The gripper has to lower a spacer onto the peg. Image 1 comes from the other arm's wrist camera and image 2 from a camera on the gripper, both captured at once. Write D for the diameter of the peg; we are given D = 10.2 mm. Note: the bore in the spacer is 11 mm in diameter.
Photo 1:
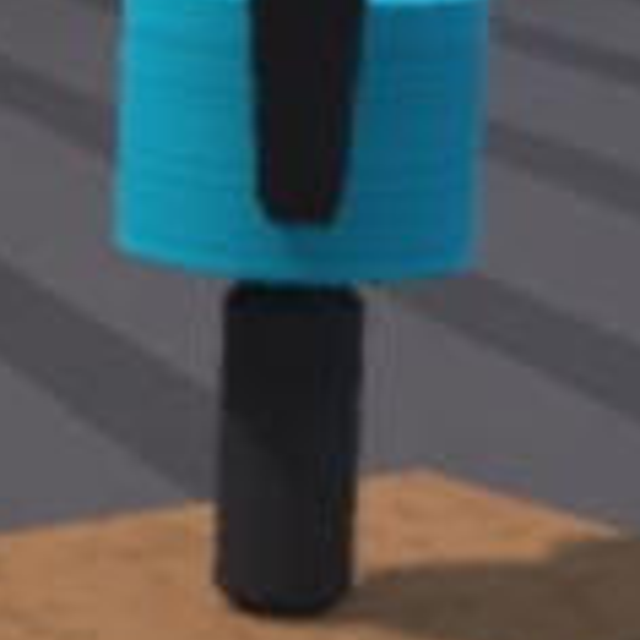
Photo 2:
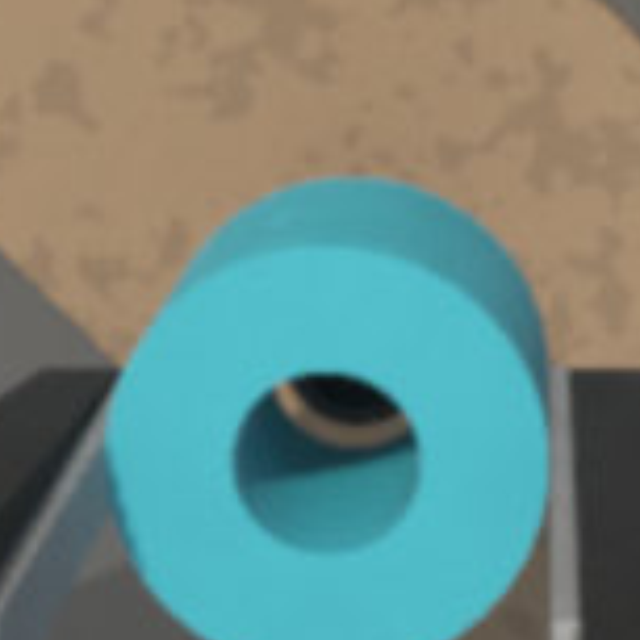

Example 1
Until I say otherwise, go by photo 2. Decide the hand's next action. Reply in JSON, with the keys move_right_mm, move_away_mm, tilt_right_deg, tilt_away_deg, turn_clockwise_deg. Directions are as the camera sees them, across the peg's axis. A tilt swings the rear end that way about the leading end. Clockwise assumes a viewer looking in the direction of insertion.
{"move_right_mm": -0.1, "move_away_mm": 0.2, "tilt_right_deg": 0, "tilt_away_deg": 0, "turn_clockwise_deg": 0}

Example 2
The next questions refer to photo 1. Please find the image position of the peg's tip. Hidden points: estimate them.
(295, 275)

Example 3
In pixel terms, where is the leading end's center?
(294, 249)

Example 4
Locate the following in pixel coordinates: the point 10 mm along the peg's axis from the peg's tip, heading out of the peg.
(301, 136)

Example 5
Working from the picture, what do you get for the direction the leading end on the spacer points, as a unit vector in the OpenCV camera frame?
[-0.03, 0.99, 0.13]

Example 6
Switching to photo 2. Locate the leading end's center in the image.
(354, 366)

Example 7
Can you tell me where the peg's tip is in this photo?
(355, 360)

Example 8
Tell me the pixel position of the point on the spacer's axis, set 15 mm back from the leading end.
(333, 439)

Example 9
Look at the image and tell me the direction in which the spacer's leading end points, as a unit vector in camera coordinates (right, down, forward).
[0.00, -0.13, 0.99]

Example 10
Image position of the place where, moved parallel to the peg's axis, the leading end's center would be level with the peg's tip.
(356, 358)

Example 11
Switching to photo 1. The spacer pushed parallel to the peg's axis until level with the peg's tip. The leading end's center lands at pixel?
(293, 274)

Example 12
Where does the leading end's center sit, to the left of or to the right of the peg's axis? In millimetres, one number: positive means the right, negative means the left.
-0.1
